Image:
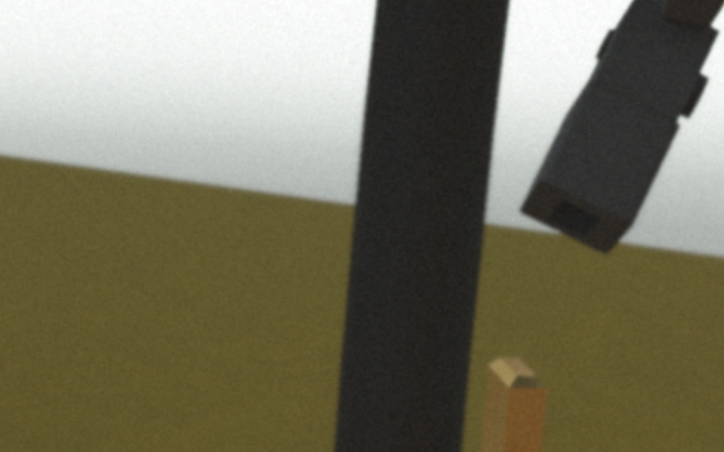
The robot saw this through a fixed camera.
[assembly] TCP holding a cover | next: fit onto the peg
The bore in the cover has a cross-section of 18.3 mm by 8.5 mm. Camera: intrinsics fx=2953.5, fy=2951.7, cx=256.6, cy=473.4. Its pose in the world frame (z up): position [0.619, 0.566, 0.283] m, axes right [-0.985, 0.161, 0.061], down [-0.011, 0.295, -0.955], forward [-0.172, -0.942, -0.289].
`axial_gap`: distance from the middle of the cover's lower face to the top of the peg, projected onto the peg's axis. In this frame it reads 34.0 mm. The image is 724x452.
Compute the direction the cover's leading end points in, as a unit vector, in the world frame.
[0.44, 0.32, -0.84]
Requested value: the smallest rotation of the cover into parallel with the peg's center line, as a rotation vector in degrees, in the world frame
[-19, 27, 0]
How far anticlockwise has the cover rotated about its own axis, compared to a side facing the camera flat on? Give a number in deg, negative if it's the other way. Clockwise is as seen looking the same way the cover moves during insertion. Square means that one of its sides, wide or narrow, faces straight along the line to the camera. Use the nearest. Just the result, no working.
3
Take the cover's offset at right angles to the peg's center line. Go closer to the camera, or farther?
Farther.
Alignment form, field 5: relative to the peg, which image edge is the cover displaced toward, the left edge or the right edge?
Right edge
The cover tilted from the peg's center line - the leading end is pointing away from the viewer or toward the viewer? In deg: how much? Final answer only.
27° toward
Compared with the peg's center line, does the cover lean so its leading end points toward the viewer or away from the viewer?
toward
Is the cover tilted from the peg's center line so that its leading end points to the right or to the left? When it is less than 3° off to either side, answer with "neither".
left
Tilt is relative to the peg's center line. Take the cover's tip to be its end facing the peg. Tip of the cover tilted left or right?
Left
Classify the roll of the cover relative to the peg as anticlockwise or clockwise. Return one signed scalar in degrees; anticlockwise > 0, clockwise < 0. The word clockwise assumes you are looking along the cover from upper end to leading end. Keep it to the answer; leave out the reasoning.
-13
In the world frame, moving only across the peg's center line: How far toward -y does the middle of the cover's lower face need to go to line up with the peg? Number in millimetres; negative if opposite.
17
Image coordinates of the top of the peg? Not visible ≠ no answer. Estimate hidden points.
(518, 366)
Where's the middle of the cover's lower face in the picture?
(574, 218)
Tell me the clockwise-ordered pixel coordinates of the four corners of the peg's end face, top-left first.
(500, 358), (519, 358), (536, 376), (517, 375)
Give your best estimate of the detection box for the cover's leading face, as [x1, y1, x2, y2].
[517, 179, 633, 256]
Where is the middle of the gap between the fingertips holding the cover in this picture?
(674, 5)
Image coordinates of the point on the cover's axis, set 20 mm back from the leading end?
(618, 127)
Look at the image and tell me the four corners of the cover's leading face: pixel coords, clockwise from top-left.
(539, 179), (633, 225), (607, 256), (517, 212)
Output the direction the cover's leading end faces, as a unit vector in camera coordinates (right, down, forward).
[-0.44, 0.89, -0.13]
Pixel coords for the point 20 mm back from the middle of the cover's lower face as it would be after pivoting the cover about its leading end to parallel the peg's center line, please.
(583, 115)
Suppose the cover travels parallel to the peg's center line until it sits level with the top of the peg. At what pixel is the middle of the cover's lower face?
(558, 389)
